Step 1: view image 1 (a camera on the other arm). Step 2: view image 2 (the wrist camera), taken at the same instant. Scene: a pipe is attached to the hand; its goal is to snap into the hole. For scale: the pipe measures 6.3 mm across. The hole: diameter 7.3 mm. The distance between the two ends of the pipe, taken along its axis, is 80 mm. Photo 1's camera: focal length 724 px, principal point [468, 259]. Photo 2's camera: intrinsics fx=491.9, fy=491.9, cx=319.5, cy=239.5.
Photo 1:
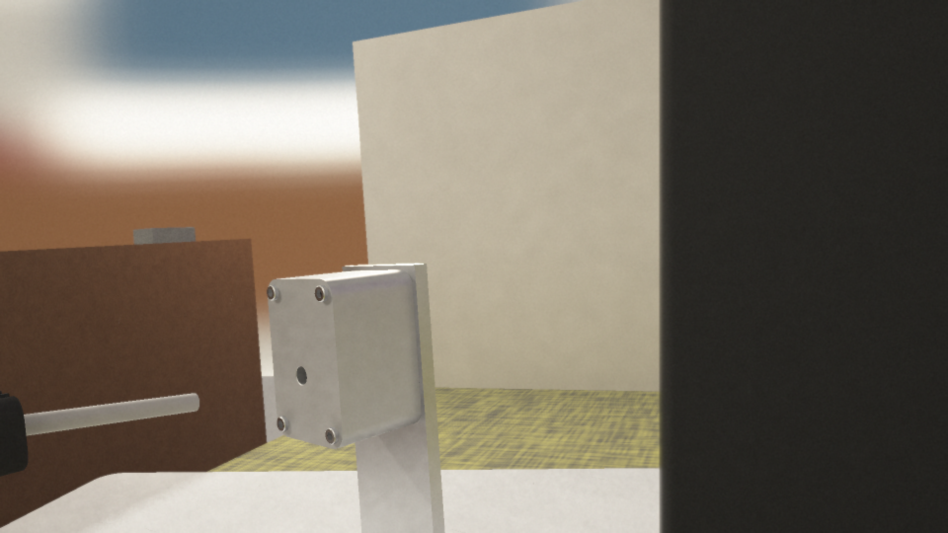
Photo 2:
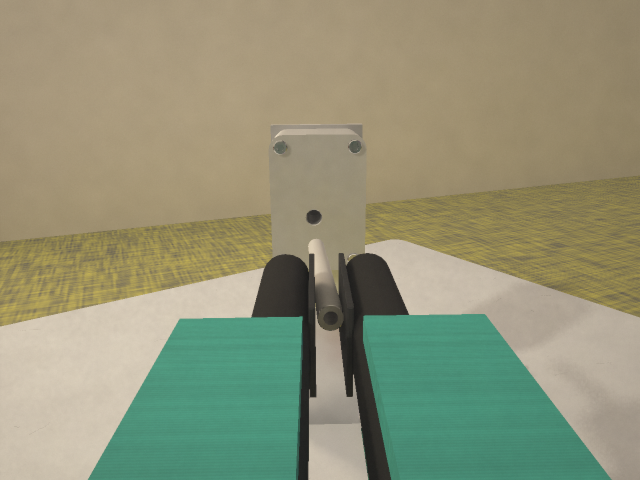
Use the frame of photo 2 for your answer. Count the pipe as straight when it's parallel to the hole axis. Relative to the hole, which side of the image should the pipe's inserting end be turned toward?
Right
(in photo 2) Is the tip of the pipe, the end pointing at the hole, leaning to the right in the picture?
No
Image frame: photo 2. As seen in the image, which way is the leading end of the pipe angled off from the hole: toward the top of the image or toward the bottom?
bottom
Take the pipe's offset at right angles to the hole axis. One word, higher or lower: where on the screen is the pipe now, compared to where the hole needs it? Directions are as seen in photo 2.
lower
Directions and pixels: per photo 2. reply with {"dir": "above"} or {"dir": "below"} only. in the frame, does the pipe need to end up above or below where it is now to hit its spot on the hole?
{"dir": "above"}
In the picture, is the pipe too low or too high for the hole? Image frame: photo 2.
It's too low in the picture.
